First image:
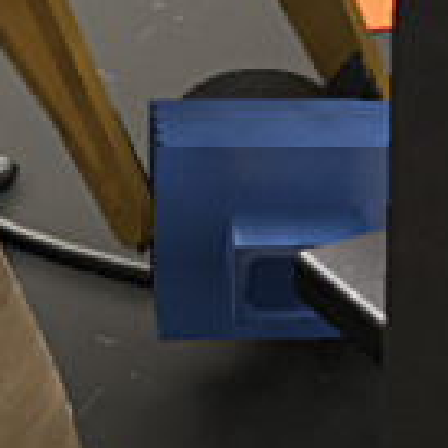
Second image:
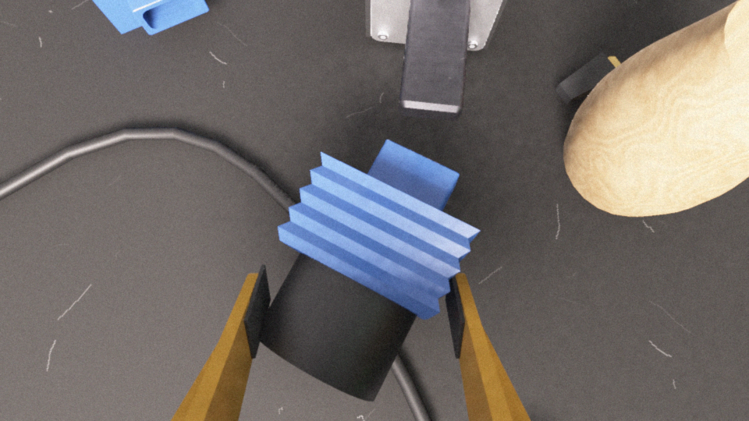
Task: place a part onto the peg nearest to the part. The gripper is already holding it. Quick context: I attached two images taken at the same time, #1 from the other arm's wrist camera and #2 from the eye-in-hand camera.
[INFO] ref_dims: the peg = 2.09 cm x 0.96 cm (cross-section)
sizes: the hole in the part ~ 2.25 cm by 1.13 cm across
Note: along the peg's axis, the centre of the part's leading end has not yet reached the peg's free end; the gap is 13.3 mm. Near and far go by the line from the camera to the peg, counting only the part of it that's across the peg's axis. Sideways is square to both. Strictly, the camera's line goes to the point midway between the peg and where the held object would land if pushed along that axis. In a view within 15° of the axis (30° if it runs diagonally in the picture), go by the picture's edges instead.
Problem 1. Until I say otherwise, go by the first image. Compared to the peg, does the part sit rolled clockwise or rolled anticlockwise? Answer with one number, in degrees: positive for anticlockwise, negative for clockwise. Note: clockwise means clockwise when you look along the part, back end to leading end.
4
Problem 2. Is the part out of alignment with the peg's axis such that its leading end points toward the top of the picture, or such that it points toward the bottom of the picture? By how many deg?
down, 14°
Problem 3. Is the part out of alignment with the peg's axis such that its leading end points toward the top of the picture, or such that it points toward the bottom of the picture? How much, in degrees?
down, 14°
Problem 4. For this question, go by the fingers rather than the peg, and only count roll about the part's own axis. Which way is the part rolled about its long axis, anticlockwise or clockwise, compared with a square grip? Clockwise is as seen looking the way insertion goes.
anticlockwise
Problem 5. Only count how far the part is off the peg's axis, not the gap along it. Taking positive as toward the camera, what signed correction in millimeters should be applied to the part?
+8.0 mm
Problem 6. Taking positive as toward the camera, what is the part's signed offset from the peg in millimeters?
-8.0 mm
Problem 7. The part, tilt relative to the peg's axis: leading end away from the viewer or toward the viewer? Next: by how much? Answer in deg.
toward, 17°
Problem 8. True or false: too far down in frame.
True
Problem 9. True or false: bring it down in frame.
False
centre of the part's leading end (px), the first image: (305, 283)
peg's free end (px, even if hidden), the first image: (341, 260)
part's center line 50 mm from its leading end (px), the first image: (272, 182)
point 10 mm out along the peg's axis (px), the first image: (313, 238)
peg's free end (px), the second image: (429, 114)
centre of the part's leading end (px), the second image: (421, 163)
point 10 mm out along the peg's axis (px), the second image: (426, 142)
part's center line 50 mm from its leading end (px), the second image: (352, 293)
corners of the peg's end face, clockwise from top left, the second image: (403, 107), (458, 112), (454, 121), (402, 115)
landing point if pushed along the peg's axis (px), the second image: (425, 127)
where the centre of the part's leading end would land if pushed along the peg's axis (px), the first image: (341, 313)
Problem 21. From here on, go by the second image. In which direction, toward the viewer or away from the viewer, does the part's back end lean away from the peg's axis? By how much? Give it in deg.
away, 1°
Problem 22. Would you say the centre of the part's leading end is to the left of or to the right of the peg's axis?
left
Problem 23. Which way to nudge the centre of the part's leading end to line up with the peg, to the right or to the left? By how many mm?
right, 1.0 mm
